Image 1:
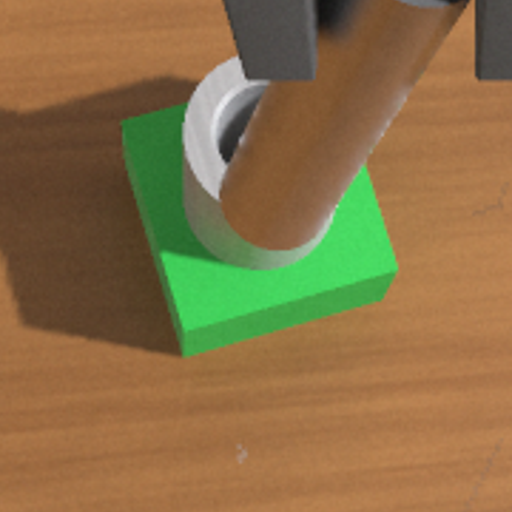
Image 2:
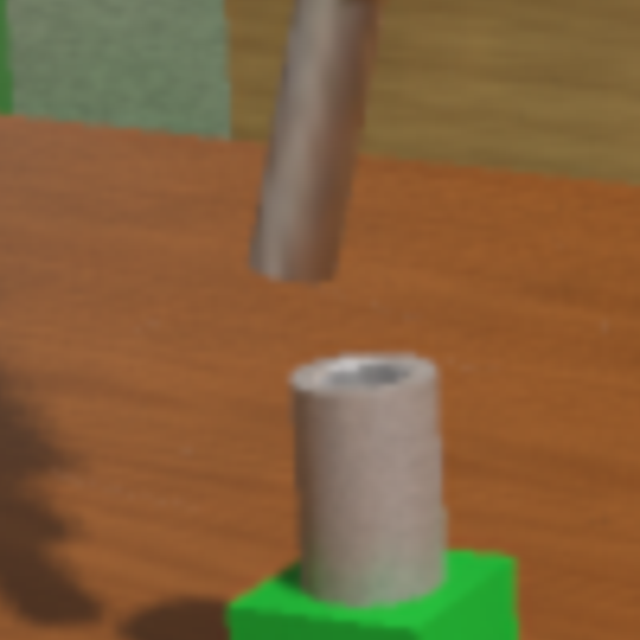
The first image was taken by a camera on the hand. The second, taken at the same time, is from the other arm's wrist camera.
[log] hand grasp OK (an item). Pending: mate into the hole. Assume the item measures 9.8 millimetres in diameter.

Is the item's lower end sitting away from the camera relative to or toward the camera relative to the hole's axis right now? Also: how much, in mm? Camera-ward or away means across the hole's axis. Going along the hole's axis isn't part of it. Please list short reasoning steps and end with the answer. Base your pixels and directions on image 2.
Image 2: tip at (291, 270), hole at (363, 373)
Image 1: tip at (274, 198), hole at (270, 133)
Let g be the gap along the axis, d the offset away from image 2's camera, and s the offset to the right in image 2
s ≈ -7.4 mm
In image 2 it looks 11.8 mm out along the axis: 0.96 g + 0.27 d = 11.8
In image 1 it looks 1.3 mm across the axis (right is positive): -0.84 d + 0.55 s = 1.3
Solving: g = 14.1 mm, d = -6.4 mm
=> Toward, 6.4 mm

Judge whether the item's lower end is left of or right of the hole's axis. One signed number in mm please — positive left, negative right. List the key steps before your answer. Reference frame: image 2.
Tip at (291, 270), hole at (363, 373)
Gap along the axis ≈ 14.1 mm
Pushed straight in, it lands at (298, 394)
Its miss has a component of 66.8 px left
Scale that way ≈ 8.99 px/mm
Offset = 66.8 / 8.99 = 7.4 mm
=> +7.4

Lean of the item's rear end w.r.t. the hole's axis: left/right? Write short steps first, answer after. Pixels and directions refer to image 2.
Tip at (291, 270)
30 mm back along its center line: (339, 6)
If it were straight, that would be at (277, 1)
The difference has a component of 61.8 px right
At about 9.27 px/mm, that's 61.8 / 9.27 = 6.7 mm
Its rear end leans asin(6.7 / 30) = 13° that way, so its tip points left
=> Right
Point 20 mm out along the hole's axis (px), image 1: (281, 70)
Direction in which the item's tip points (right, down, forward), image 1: [-0.26, 0.31, 0.92]
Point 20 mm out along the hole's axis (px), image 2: (355, 201)
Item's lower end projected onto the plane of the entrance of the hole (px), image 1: (267, 234)

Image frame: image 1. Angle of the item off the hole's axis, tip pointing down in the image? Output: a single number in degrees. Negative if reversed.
+9

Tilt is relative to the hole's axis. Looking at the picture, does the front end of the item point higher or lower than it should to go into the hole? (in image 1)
lower
